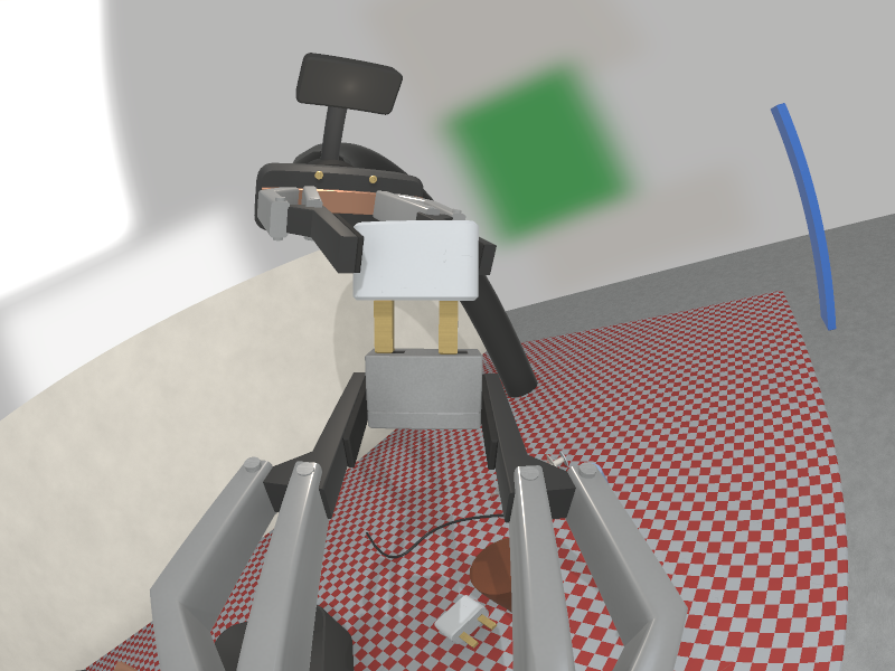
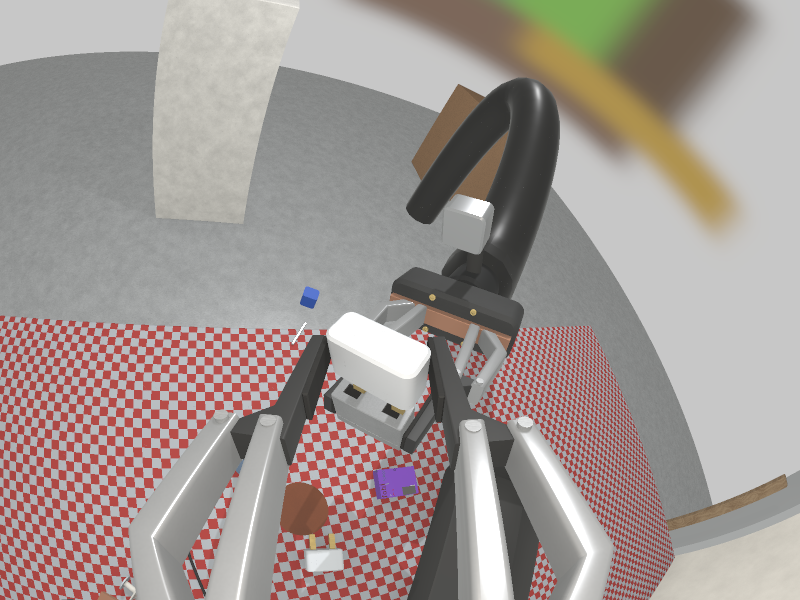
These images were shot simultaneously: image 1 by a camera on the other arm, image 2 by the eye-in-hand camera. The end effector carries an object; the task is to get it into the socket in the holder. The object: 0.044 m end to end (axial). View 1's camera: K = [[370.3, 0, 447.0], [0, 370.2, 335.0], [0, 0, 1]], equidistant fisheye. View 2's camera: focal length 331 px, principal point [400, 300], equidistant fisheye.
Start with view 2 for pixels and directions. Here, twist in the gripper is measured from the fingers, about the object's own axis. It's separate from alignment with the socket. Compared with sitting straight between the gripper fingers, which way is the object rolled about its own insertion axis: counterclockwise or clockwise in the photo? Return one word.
clockwise
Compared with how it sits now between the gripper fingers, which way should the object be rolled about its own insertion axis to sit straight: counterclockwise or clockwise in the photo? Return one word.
counterclockwise
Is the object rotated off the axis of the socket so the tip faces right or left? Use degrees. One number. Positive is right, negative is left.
0
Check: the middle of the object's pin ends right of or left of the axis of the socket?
right
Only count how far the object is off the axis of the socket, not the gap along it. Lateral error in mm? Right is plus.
4 mm
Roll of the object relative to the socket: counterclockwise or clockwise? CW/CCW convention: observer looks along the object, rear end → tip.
clockwise
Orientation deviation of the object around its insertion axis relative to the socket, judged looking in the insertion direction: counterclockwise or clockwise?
clockwise
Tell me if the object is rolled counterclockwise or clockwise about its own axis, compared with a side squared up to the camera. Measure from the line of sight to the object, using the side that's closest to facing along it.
clockwise
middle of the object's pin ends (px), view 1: [416, 353]
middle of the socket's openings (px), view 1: [424, 352]
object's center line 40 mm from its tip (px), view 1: [416, 235]
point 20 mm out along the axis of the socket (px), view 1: [424, 294]
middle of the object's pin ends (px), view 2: [379, 399]
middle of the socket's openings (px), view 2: [372, 400]
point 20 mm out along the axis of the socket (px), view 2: [370, 378]
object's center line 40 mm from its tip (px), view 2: [377, 347]
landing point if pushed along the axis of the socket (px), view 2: [379, 399]
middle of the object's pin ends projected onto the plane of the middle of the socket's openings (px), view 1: [416, 353]
